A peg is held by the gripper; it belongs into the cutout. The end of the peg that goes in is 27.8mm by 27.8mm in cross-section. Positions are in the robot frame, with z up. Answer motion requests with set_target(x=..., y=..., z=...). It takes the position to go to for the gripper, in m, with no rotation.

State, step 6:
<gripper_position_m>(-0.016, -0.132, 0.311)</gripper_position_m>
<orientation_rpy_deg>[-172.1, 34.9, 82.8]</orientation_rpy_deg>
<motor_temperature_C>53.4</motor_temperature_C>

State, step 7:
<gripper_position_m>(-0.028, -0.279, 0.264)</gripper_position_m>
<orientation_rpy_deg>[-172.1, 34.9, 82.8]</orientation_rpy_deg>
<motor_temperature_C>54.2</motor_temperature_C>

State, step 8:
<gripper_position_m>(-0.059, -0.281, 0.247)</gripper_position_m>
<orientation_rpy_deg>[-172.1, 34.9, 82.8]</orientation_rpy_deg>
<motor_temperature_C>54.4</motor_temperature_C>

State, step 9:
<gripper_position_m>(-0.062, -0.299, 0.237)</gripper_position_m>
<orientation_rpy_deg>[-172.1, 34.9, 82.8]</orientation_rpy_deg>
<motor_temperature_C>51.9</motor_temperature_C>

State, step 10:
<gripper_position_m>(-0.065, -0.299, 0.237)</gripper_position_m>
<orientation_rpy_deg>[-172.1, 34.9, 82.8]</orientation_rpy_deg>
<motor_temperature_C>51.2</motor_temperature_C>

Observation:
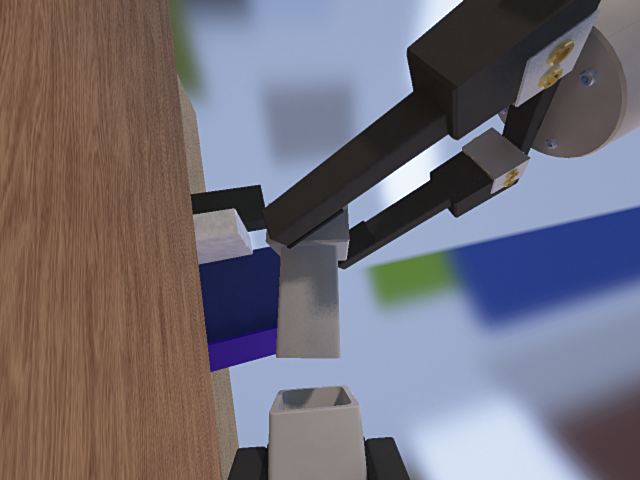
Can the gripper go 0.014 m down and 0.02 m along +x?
set_target(x=-0.045, y=-0.299, z=0.223)
